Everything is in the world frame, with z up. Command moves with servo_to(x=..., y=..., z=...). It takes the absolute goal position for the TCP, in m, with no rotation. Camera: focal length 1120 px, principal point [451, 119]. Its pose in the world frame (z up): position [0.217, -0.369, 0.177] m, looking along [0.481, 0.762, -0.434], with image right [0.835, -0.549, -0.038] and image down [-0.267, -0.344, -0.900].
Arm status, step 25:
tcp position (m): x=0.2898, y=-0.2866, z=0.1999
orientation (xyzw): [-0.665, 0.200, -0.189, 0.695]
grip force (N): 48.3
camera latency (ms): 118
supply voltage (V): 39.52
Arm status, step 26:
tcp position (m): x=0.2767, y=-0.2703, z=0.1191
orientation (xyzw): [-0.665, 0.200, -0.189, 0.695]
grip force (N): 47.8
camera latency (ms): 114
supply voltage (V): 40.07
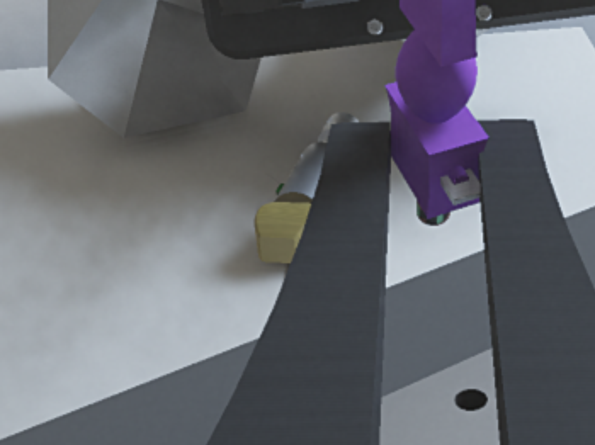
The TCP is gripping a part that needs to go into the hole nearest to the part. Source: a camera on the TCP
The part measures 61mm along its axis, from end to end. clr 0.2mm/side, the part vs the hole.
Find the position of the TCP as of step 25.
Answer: x=0.2898, y=-0.2866, z=0.1999
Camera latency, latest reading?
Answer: 114 ms
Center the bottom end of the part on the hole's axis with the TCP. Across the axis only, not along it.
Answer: servo_to(x=0.2801, y=-0.2716, z=0.1191)
